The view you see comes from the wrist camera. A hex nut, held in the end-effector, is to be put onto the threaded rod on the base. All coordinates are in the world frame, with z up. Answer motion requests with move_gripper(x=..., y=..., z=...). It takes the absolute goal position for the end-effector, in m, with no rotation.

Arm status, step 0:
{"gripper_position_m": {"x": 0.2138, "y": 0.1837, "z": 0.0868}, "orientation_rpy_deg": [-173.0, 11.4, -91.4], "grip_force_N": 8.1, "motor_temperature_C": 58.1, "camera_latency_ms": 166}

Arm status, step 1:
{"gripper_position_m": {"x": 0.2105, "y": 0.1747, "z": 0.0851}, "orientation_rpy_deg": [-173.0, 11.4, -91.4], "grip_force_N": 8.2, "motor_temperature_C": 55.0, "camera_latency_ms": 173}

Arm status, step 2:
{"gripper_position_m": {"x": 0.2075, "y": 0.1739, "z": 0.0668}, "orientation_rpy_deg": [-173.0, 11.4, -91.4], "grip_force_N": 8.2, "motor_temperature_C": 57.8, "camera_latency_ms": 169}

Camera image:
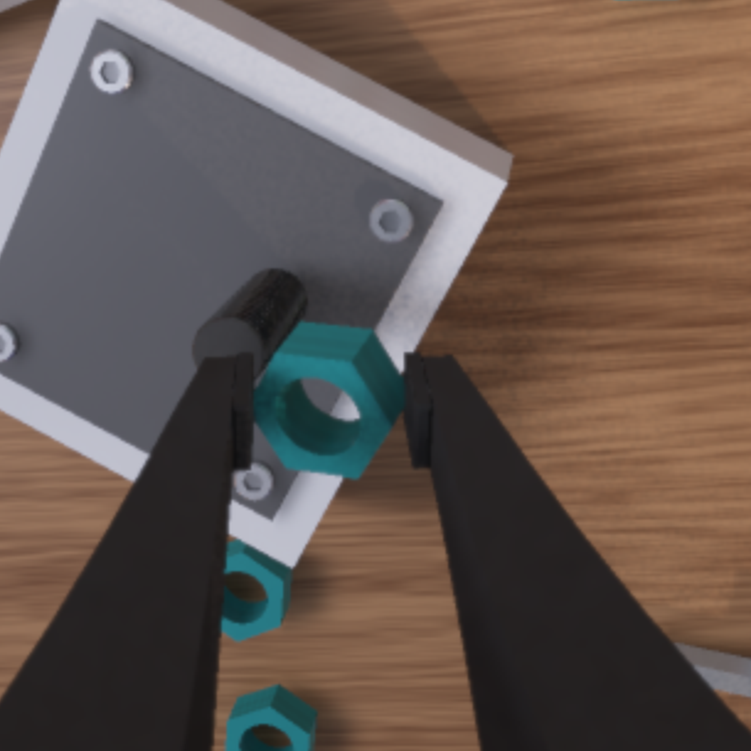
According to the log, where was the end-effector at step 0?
{"x": 0.2138, "y": 0.1837, "z": 0.0868}
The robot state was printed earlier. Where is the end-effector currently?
{"x": 0.2075, "y": 0.1739, "z": 0.0668}
